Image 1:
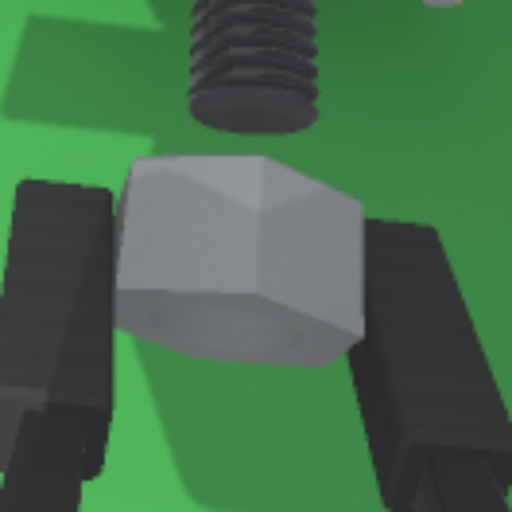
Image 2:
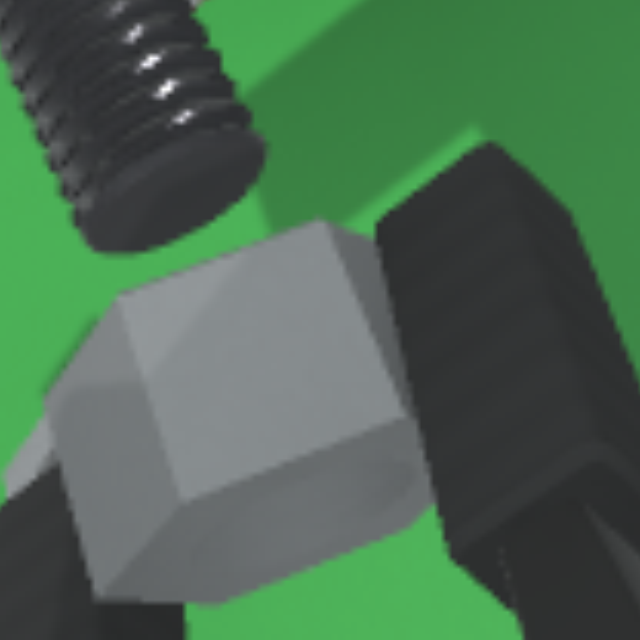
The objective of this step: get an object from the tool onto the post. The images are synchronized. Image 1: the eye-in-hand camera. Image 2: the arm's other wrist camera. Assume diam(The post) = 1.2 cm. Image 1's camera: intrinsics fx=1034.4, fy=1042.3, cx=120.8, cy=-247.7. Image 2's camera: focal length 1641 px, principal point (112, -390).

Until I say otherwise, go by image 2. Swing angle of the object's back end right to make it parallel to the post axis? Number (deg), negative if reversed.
6

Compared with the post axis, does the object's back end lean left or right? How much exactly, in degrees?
left, 6°

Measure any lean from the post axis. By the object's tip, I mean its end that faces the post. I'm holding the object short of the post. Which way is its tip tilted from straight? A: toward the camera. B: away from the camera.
B

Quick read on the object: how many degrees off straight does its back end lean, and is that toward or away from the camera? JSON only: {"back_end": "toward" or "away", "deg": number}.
{"back_end": "toward", "deg": 3}

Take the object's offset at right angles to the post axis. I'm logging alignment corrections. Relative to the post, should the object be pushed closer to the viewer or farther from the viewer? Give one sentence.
It should be pushed closer to the viewer.

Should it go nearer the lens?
Yes
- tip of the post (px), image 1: (253, 116)
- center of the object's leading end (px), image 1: (234, 199)
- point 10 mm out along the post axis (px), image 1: (252, 239)
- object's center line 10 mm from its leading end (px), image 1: (225, 327)
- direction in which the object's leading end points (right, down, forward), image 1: [0.15, -0.74, 0.66]
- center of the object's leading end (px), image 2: (234, 322)
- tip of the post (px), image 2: (179, 200)
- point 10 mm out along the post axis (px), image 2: (261, 369)
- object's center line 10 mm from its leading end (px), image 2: (303, 513)
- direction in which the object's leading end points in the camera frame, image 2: [-0.30, -0.67, 0.68]
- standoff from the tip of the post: 7 mm
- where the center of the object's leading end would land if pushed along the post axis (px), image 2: (182, 216)
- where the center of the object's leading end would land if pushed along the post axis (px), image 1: (235, 121)
